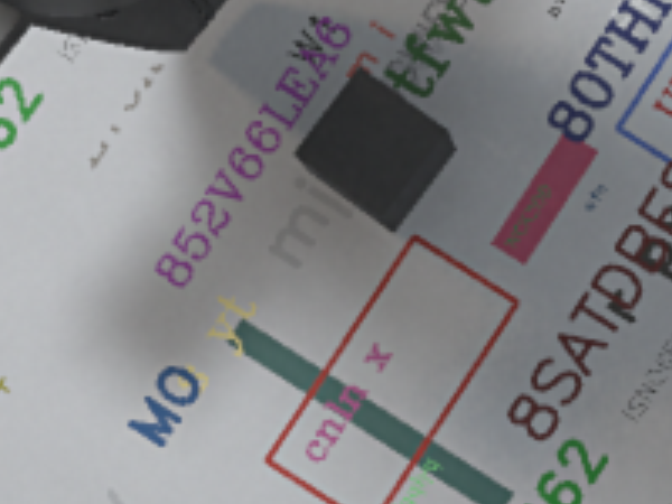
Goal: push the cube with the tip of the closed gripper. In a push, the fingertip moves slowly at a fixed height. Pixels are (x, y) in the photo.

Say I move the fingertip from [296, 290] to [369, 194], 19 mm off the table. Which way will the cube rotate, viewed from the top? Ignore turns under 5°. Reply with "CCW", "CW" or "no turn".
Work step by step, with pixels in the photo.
In the photo, it goes mostly up.
The center of mass is at [377, 151]. Projected to the push's height, it's at [373, 146].
The push's line passes right of the center of mass.
Pushing up, right of the center of mass, turns it counterclockwise.
Answer: CCW
